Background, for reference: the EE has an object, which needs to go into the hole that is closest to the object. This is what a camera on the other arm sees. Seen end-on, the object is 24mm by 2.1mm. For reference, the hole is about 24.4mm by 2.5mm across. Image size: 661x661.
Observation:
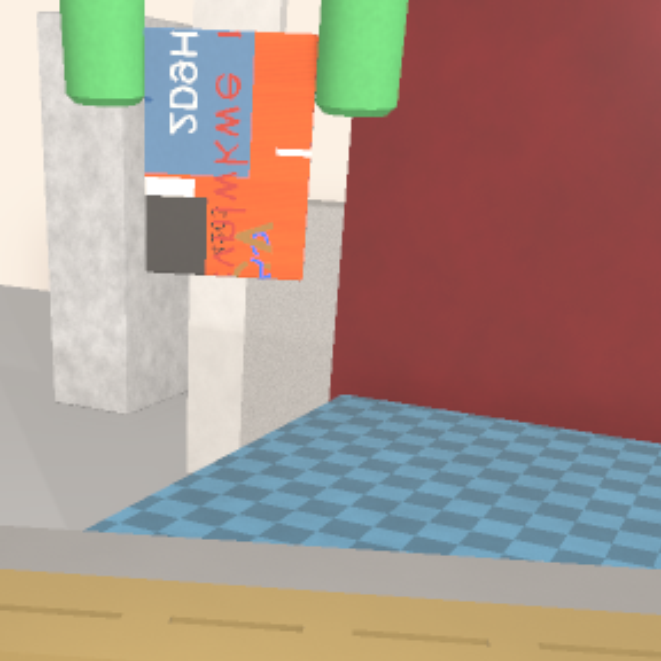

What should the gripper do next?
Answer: Tilt the object's top 2 deg farther from the camera, pivoting on its leading end. Move the object 4.1 mm right. Then guide it straight in.
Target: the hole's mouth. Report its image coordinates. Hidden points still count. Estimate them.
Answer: [236, 624]
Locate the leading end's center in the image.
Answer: [224, 275]
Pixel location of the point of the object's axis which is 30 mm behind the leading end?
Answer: [231, 47]
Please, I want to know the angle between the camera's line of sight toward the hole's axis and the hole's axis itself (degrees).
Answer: 63 deg
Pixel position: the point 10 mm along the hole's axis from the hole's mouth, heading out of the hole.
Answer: [238, 573]
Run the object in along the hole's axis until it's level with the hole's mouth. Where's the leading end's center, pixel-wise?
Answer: [213, 622]
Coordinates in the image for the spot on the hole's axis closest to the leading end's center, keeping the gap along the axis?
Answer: [250, 276]
